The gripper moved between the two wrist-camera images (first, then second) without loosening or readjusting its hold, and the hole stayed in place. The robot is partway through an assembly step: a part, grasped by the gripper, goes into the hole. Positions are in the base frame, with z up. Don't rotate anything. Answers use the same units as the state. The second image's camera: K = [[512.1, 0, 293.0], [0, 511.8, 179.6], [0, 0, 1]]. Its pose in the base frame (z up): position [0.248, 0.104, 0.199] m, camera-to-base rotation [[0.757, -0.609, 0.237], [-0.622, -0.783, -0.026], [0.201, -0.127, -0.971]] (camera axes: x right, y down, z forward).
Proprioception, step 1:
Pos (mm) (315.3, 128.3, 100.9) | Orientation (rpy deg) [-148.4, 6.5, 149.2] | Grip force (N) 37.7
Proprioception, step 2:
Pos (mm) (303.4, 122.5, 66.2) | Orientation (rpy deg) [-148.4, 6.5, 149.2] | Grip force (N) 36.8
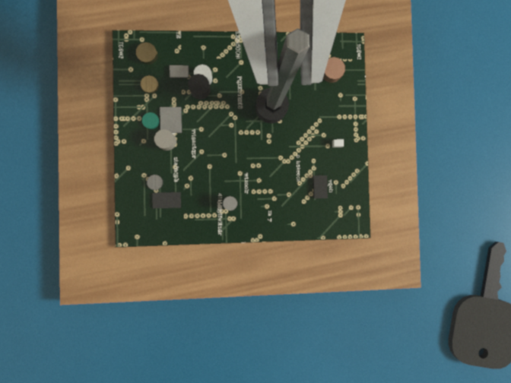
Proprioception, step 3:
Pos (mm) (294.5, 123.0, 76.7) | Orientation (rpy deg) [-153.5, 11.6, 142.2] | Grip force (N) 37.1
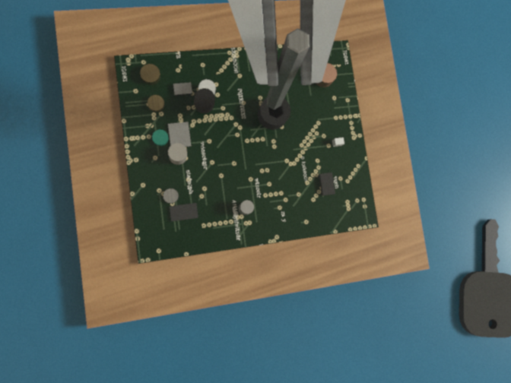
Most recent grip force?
37.1 N
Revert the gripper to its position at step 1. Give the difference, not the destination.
(20.8, 5.3, 24.2)
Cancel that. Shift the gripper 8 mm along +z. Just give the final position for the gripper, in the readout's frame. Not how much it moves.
(294.5, 123.0, 84.7)
